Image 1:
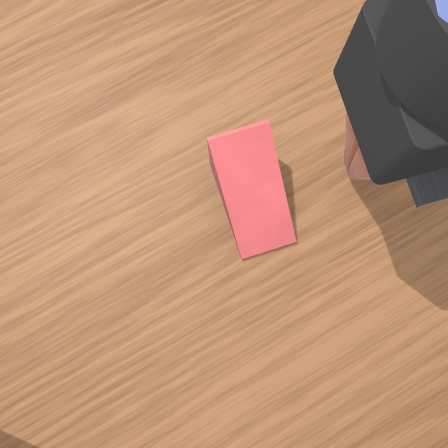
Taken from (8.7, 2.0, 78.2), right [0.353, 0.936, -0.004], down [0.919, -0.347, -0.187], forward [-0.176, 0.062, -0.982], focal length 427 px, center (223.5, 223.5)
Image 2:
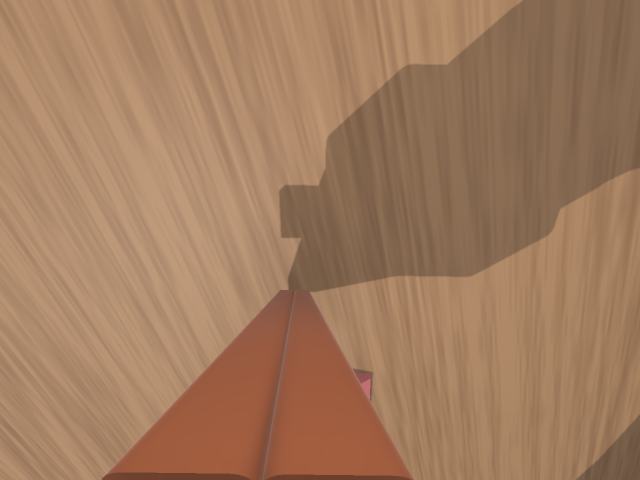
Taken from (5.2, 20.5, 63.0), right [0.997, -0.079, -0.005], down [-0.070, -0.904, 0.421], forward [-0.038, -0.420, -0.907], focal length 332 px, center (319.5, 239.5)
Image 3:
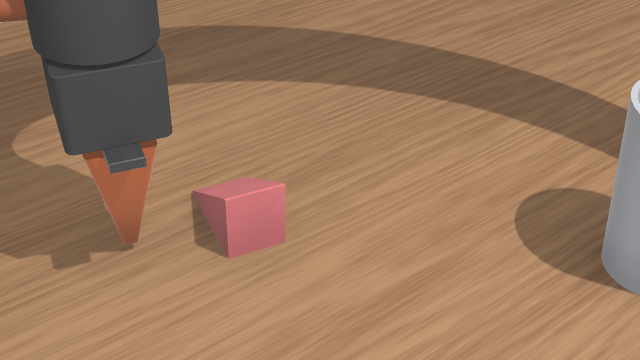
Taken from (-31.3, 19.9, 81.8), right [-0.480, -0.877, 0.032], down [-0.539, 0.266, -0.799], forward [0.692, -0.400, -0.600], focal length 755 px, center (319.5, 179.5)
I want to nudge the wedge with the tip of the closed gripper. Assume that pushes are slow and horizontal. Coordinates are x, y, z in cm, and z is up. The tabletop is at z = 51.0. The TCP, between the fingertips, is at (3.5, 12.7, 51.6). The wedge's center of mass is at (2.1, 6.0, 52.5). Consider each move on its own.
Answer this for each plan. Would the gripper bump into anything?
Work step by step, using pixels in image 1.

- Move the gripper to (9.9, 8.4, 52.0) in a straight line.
Path of the gripper's tip: (352, 169) to (332, 285)
Height above the table: 0.6 cm to 1.0 cm
Nothing is in the way.
Answer: No.

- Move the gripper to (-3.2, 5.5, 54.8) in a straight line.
Path of the gripper's tip: (352, 169) to (210, 92)
Height above the table: 0.6 cm to 3.8 cm
After 5.8 cm, a finger hits the wedge at (269, 122).
Answer: Yes.
